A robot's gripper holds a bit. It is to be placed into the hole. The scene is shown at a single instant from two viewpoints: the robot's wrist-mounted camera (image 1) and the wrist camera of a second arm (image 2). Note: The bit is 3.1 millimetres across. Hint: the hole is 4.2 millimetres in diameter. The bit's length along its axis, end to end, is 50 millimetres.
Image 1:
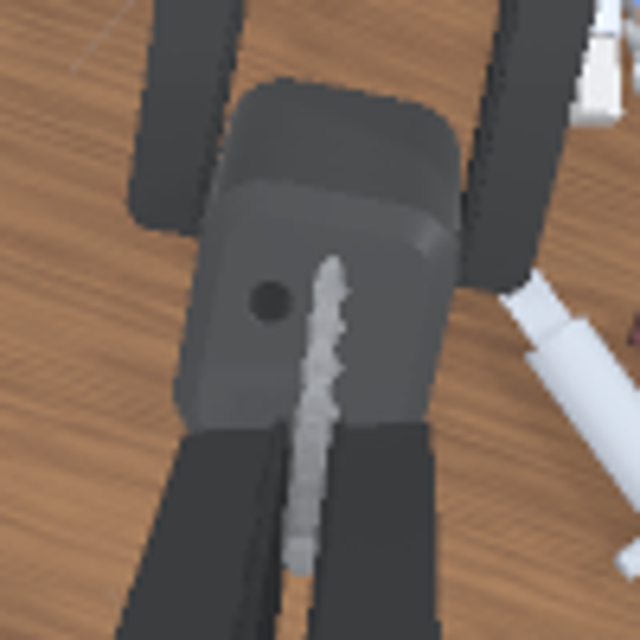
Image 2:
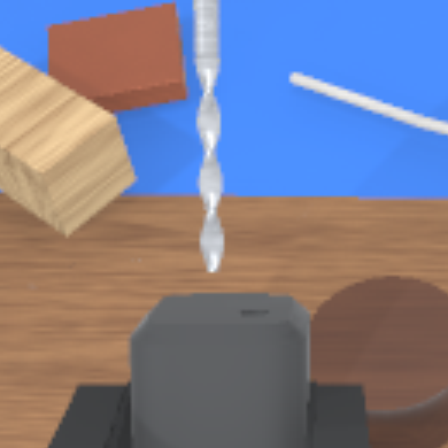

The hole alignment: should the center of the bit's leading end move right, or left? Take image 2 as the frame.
Right
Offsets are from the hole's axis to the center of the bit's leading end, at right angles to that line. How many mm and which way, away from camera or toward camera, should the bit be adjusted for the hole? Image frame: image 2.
7 mm away from the camera.
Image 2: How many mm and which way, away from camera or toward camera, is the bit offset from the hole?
7 mm toward the camera.
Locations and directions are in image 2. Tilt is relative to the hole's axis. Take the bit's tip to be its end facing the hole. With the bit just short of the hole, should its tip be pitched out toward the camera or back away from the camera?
Out toward the camera
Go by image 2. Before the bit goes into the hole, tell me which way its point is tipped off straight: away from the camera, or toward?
Away
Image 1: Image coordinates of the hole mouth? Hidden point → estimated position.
(269, 303)
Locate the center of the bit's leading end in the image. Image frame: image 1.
(333, 272)
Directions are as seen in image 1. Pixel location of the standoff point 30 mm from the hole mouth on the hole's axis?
(240, 467)
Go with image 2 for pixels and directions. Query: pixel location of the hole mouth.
(254, 312)
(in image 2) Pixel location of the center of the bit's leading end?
(212, 270)
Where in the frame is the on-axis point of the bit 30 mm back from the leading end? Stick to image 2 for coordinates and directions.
(206, 35)
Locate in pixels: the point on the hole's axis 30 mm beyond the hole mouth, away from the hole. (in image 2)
(252, 90)
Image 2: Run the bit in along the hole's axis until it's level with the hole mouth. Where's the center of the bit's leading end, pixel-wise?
(213, 323)
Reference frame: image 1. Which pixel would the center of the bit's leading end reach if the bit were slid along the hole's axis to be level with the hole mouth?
(337, 239)
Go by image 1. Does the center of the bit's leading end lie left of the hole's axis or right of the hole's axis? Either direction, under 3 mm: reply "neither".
Right
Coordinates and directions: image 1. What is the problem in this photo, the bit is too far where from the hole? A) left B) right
B
